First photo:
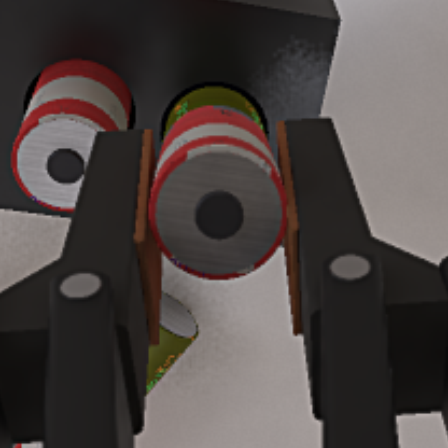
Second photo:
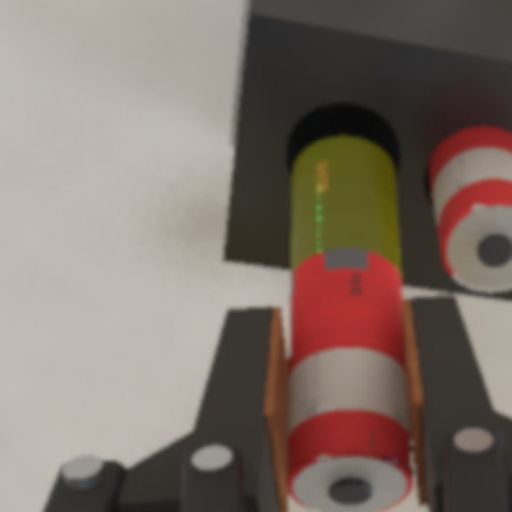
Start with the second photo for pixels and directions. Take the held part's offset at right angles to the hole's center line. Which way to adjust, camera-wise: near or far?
Near.

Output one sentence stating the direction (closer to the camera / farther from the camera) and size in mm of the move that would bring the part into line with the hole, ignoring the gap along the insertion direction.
Move it 1.4 mm closer to the camera.

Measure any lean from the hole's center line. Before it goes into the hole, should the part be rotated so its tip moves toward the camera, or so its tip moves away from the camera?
It should be rotated so its tip moves away from the camera.

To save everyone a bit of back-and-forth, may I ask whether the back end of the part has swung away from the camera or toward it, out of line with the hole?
Away
